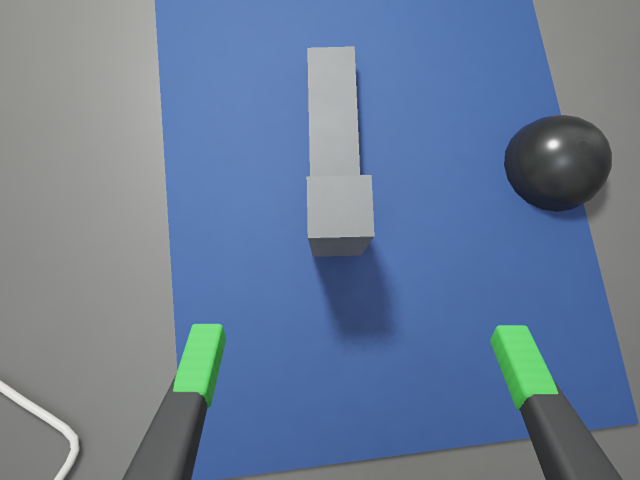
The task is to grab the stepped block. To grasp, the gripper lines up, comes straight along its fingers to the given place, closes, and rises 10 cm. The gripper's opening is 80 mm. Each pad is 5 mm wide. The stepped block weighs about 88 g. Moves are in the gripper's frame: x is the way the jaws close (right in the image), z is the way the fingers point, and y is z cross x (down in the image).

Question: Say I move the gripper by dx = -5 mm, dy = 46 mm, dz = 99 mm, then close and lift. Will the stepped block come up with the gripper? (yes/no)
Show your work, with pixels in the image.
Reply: Open fingertips: (264, 238) and (403, 238)
Their height above the table: 11 mm
Way in: clear.
The fingers overlap it by 14 mm from their tips.
Width at the pads: 28 mm
Once gripped, the pads press on it head-on.
Weight: about 88 g
Center of mass: (335, 174)
The pads can hold that.
Answer: yes

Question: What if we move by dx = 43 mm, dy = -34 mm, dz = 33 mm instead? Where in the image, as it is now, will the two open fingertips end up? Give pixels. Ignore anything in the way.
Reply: (367, 178) and (629, 178)

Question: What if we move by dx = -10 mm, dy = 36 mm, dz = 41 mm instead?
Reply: (234, 304) and (414, 304)

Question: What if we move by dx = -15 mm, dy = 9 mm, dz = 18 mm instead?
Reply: (195, 304) and (423, 305)
